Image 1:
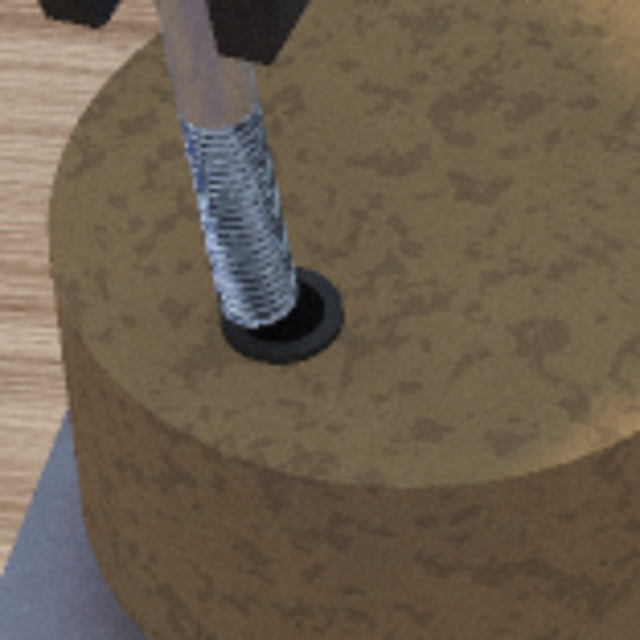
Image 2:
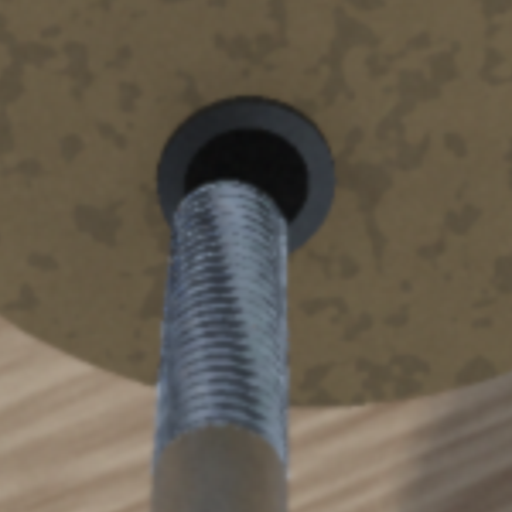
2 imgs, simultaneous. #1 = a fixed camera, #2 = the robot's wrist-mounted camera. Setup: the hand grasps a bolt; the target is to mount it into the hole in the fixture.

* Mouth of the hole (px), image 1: (281, 310)
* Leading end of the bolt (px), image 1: (258, 299)
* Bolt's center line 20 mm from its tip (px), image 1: (229, 160)
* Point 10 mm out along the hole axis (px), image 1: (275, 242)
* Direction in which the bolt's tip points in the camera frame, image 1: [0.24, 0.67, 0.71]
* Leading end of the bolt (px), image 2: (228, 230)
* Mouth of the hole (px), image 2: (246, 185)
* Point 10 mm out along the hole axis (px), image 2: (257, 256)
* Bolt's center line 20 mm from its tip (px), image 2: (222, 398)
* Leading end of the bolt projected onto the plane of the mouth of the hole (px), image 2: (225, 209)
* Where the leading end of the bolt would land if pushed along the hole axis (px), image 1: (260, 319)
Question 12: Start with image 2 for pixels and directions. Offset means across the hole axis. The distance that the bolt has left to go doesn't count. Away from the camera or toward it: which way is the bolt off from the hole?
away
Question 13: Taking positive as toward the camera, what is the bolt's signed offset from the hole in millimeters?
-1.6 mm
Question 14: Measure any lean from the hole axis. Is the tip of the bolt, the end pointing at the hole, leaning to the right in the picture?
Yes
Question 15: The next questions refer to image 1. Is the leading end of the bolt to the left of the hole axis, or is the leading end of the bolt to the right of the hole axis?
Left
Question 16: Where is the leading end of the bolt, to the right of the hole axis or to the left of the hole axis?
Left
